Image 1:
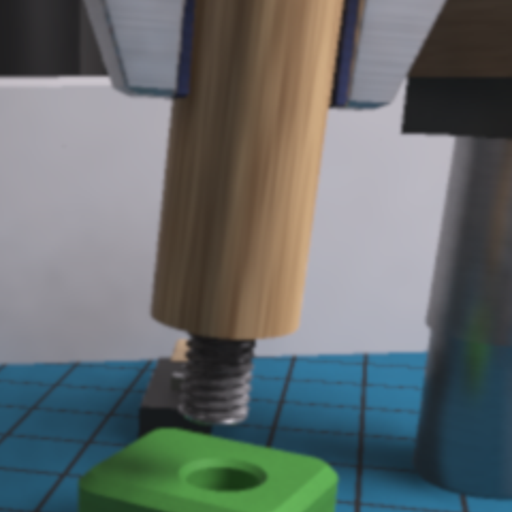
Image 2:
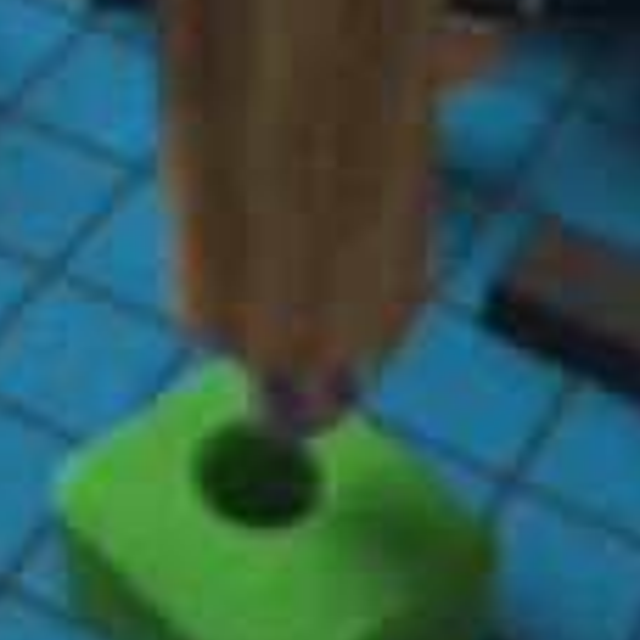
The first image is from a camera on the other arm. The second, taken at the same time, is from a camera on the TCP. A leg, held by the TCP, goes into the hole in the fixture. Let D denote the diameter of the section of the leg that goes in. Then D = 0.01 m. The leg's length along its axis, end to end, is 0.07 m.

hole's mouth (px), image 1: (222, 474)
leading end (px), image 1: (212, 414)
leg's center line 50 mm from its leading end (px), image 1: (258, 30)
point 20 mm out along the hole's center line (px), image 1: (229, 342)
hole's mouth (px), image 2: (265, 474)
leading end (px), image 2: (297, 399)
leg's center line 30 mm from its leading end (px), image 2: (297, 114)
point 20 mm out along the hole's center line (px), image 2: (276, 319)
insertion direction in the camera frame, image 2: [-0.06, 0.56, 0.82]
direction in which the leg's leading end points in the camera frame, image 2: [0.00, 0.59, 0.80]
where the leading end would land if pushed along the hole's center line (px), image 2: (290, 470)
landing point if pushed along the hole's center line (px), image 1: (209, 476)
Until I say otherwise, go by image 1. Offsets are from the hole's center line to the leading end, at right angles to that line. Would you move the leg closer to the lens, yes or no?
No
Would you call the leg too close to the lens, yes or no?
Yes
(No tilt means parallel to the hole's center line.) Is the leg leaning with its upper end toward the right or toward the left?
Its upper end is leaning toward the right.
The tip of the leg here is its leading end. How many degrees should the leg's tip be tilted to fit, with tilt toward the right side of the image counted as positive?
4°
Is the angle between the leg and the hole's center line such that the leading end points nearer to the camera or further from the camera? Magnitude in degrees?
further, 1°
